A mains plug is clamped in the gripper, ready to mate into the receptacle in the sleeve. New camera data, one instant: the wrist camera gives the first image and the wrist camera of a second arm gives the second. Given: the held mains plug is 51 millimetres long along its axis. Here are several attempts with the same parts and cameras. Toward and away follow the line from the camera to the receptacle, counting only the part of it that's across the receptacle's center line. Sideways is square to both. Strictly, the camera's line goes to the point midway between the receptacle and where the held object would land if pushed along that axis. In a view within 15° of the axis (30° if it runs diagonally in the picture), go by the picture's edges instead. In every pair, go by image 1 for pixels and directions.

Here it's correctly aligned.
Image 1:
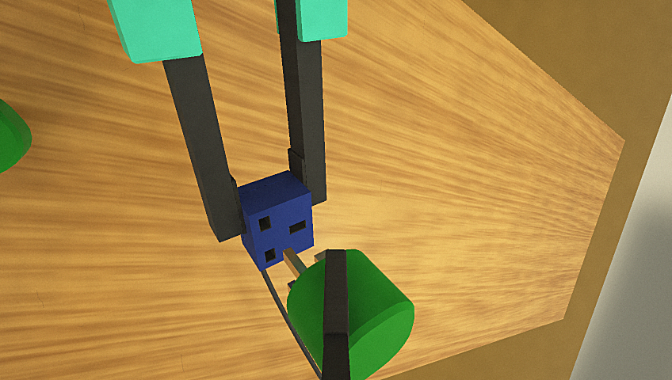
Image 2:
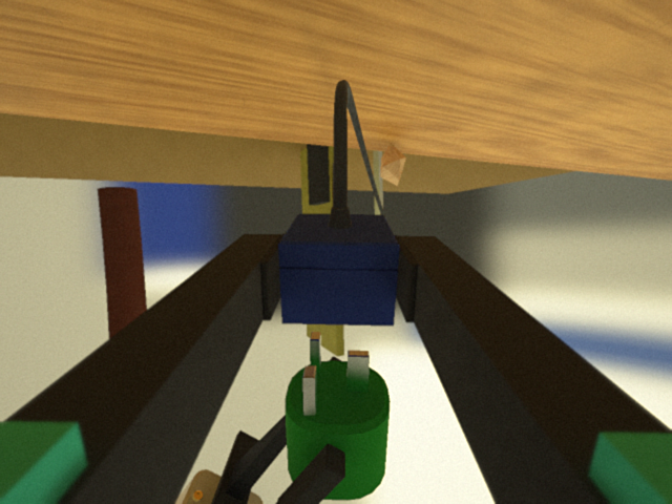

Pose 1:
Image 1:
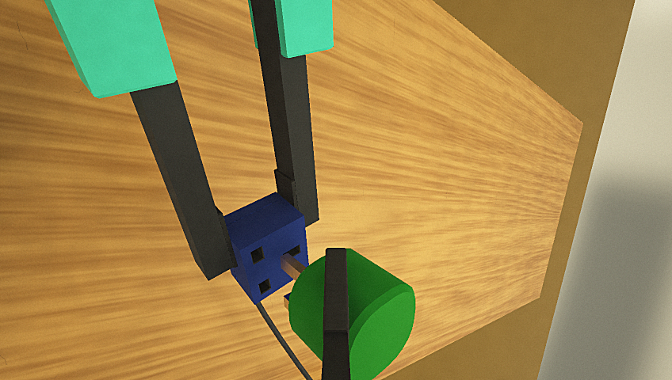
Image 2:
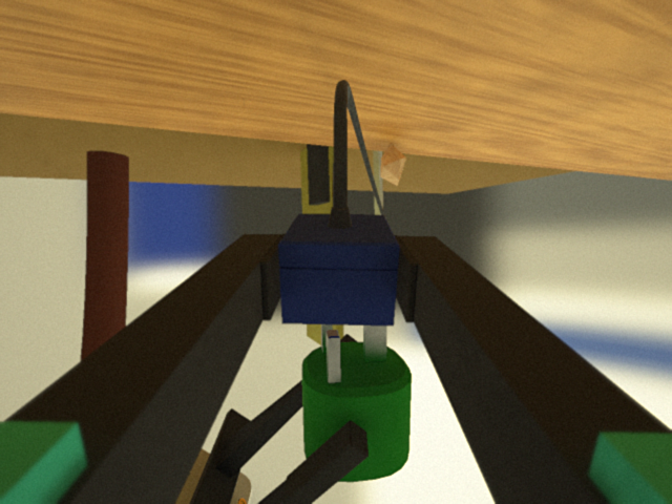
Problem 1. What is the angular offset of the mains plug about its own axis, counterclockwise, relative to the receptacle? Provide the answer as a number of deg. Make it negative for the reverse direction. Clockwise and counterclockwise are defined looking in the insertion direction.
-9
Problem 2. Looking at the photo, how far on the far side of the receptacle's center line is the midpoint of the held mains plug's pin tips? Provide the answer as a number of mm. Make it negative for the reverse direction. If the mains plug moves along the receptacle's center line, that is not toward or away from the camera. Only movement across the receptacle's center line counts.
4.7
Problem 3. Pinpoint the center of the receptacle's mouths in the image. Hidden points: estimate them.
(278,261)

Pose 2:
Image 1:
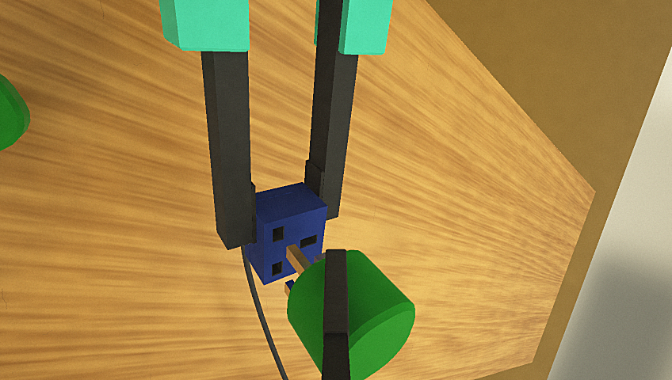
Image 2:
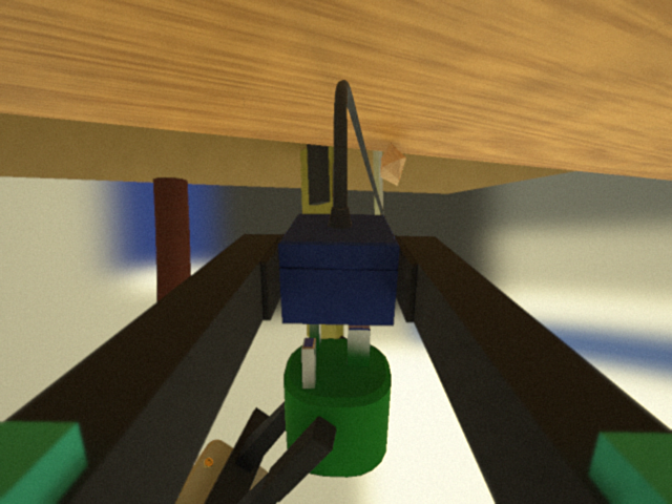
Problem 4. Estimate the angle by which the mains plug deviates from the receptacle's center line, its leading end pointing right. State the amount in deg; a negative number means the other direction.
0
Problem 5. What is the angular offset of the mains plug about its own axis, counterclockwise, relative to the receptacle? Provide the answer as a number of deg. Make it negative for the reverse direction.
0
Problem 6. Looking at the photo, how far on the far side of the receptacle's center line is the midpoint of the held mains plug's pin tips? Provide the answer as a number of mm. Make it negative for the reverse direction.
0.0
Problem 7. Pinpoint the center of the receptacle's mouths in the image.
(295,246)

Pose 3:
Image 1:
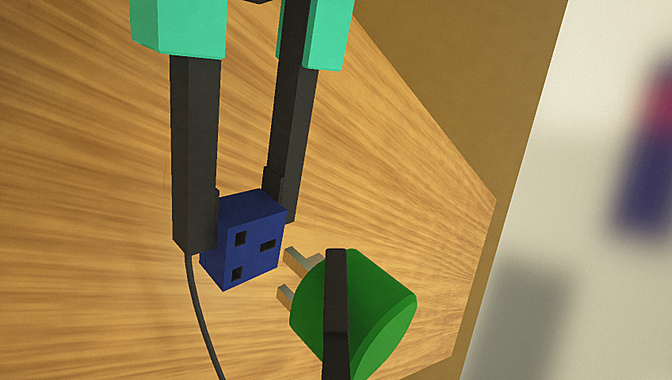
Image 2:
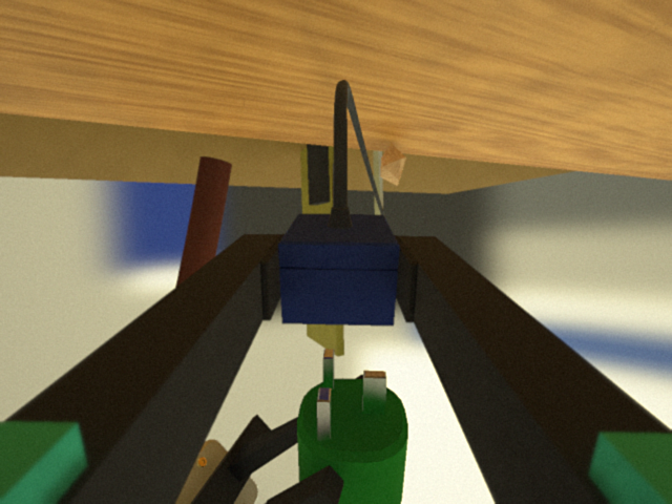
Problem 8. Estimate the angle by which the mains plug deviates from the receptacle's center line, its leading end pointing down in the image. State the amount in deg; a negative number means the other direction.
0
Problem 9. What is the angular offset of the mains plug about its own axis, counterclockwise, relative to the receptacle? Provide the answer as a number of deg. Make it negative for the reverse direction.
1
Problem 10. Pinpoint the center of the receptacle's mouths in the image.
(255,250)
